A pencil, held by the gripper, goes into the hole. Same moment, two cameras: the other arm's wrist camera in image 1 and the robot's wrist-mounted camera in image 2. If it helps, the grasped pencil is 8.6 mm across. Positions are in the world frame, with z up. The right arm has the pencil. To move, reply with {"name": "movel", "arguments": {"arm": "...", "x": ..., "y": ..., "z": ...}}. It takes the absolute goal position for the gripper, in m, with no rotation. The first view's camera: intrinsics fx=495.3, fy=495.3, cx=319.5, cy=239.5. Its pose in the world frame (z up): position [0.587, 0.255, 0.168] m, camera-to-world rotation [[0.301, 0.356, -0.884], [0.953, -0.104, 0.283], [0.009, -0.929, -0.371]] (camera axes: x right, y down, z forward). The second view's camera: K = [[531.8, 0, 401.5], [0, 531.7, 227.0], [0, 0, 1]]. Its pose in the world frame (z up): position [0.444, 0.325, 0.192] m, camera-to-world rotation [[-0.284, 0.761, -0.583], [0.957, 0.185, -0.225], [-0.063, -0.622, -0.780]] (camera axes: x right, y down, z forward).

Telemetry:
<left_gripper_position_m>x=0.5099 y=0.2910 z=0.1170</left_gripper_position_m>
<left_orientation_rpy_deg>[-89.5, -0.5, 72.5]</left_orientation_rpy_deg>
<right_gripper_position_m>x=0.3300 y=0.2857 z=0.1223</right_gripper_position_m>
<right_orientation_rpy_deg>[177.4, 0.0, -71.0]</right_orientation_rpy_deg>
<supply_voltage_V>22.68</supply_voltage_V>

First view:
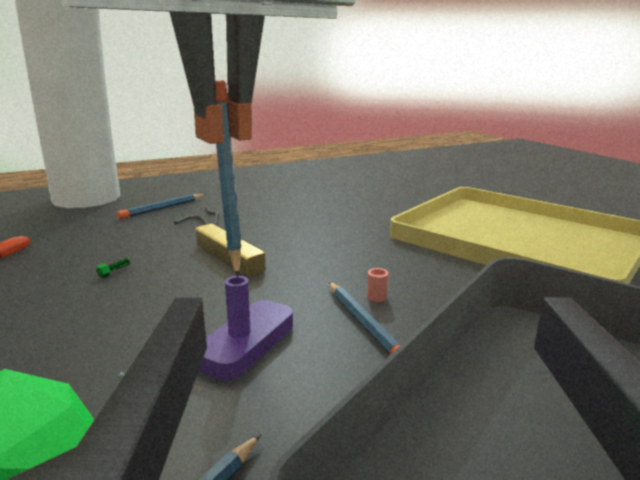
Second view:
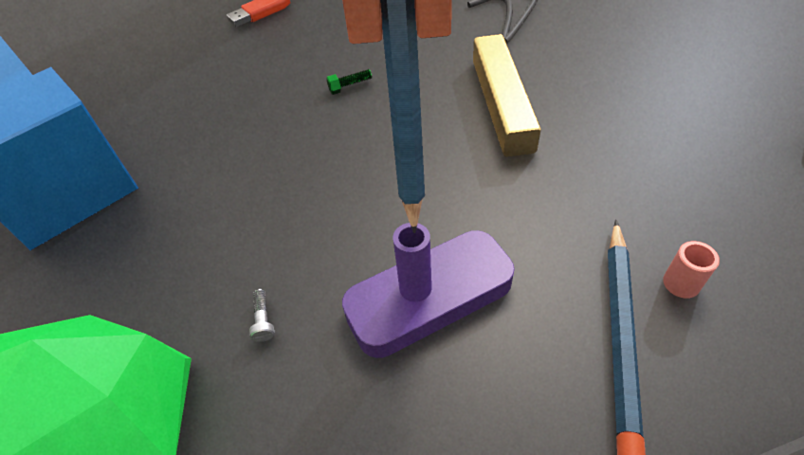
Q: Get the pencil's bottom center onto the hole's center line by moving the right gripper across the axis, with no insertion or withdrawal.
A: {"name": "movel", "arguments": {"arm": "right", "x": 0.3310, "y": 0.2848, "z": 0.1223}}
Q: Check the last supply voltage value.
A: 22.68 V
